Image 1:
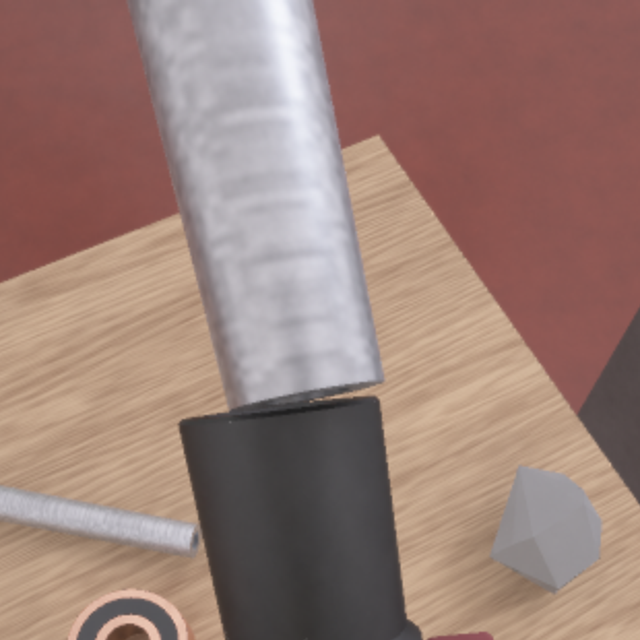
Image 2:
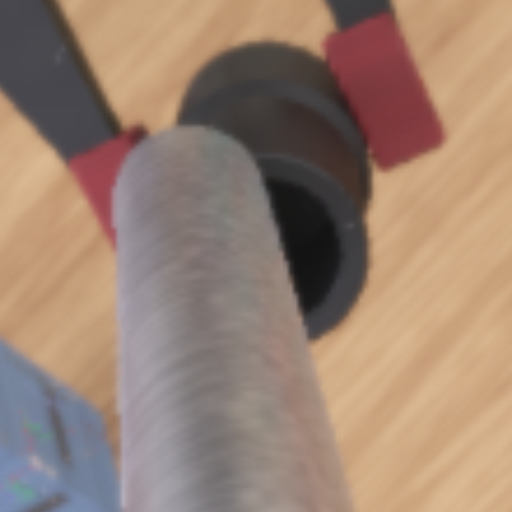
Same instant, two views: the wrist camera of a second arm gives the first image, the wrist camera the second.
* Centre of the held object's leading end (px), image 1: (308, 396)
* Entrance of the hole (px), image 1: (280, 407)
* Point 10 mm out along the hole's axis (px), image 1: (261, 299)
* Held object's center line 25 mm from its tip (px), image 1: (237, 73)
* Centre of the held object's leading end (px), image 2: (190, 198)
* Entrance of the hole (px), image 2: (267, 256)
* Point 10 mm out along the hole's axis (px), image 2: (266, 290)
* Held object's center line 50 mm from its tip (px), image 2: (226, 430)
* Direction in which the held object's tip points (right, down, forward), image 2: [-0.20, -0.49, 0.85]
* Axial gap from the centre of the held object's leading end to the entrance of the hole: 1 mm
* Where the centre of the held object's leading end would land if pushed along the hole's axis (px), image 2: (191, 196)
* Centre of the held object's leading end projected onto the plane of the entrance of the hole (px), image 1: (309, 406)

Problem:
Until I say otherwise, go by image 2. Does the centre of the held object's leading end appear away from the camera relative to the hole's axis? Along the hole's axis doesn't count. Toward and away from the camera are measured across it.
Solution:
No

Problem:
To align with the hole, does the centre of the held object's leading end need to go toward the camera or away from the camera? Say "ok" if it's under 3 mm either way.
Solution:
Away

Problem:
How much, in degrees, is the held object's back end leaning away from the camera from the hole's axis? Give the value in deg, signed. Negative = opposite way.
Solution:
+1

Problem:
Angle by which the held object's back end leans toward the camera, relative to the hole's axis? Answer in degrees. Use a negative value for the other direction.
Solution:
-1

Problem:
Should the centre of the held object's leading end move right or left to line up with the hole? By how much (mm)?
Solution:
Right, 8 mm

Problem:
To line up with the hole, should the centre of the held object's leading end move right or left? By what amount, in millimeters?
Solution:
Right, 8 mm

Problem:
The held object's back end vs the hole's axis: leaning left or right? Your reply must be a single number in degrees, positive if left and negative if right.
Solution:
-6
